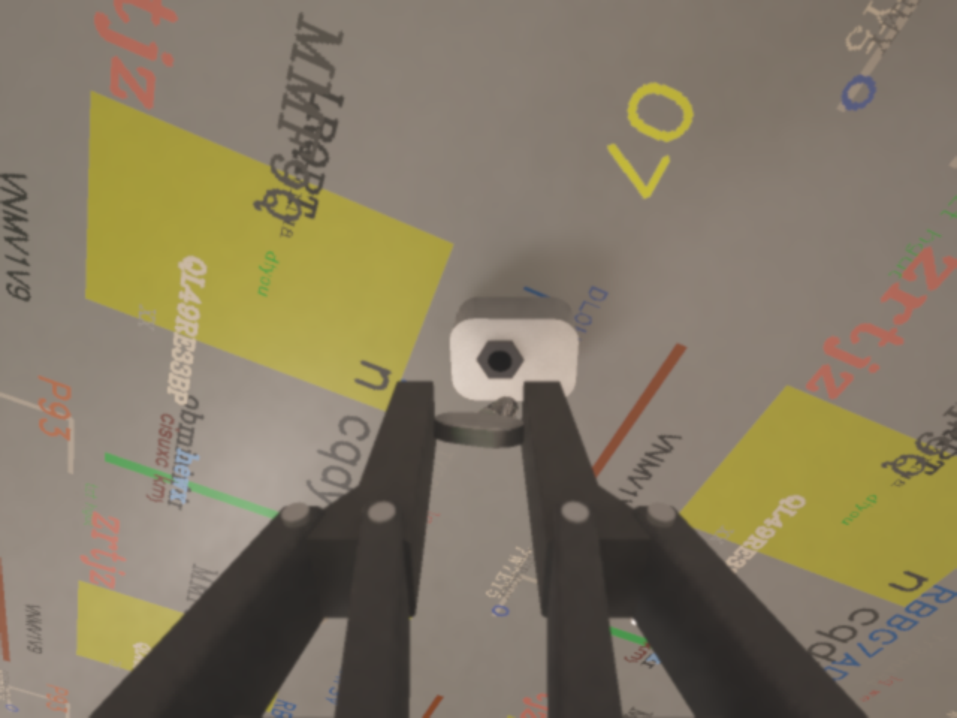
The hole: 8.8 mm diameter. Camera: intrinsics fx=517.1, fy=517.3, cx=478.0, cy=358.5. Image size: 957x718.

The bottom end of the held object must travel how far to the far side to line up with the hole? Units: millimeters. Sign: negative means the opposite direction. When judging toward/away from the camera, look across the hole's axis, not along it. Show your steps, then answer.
Leading end at (506, 407), hole at (500, 361)
Gap along the axis ≈ 22.9 mm
Pushed straight in, it lands at (508, 372)
Its miss has a component of 10.0 px to the far side
Scale that way ≈ 2.47 px/mm
Offset = 10.0 / 2.47 = 4.0 mm
So: -4.0

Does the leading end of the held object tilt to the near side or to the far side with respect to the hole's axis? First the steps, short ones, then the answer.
Leading end at (506, 407)
30 mm back along its center line: (479, 428)
If it were straight, that would be at (503, 470)
The difference has a component of 33.2 px to the near side
At about 3.02 px/mm, that's 33.2 / 3.02 = 11.0 mm
Its back end leans asin(11.0 / 30) = 22° that way, so its leading end points to the far side
So: far side

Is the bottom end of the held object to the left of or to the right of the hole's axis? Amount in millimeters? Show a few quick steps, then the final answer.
Leading end at (506, 407), hole at (500, 361)
Gap along the axis ≈ 22.9 mm
Pushed straight in, it lands at (508, 372)
Its miss has a component of 9.7 px right
Scale that way ≈ 2.83 px/mm
Offset = 9.7 / 2.83 = 3.4 mm
So: 3.4 mm right

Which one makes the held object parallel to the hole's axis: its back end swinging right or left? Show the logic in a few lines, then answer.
Leading end at (506, 407)
30 mm back along its center line: (479, 428)
If it were straight, that would be at (503, 470)
The difference has a component of 27.1 px left
At about 3.79 px/mm, that's 27.1 / 3.79 = 7.2 mm
Its back end leans asin(7.2 / 30) = 14° that way, so its leading end points right
So: right

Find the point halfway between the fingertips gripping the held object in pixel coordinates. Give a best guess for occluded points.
(478, 413)

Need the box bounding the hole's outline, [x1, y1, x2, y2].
[487, 350, 512, 372]

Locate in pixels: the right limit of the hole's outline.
(512, 362)

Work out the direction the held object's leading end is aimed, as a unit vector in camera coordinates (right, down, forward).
[0.29, -0.09, 0.95]

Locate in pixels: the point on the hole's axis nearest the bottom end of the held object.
(496, 396)
